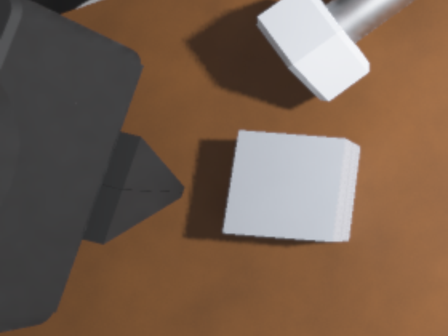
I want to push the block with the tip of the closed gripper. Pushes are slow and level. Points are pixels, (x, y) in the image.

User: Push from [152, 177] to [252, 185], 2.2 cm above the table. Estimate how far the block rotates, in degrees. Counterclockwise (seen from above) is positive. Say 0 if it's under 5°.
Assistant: 0
